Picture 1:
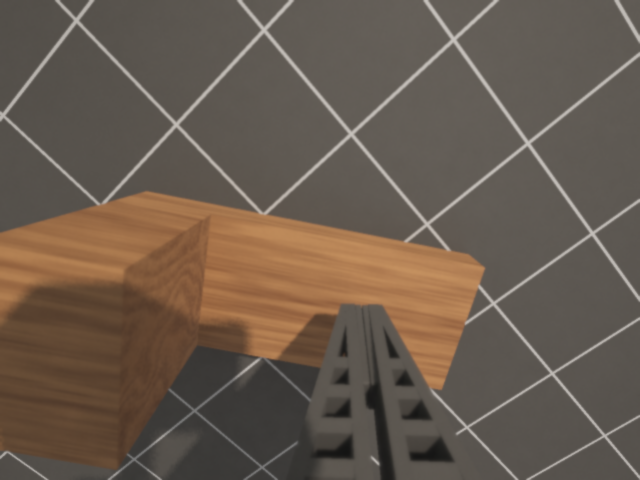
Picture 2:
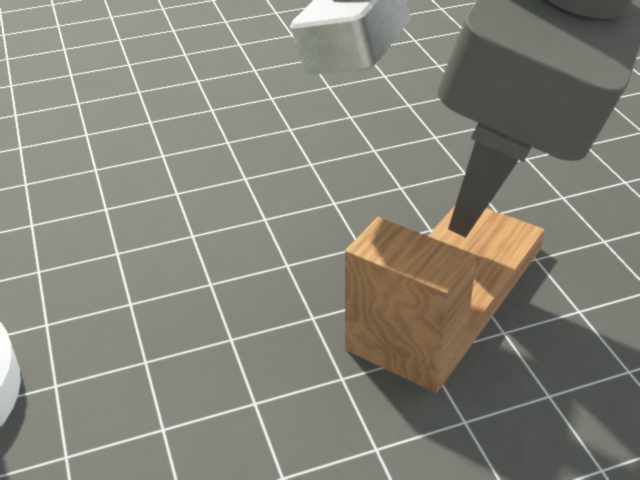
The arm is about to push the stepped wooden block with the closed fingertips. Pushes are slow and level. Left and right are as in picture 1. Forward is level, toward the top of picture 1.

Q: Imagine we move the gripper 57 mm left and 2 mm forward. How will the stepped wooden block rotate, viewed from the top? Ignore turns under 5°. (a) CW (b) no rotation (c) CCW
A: b
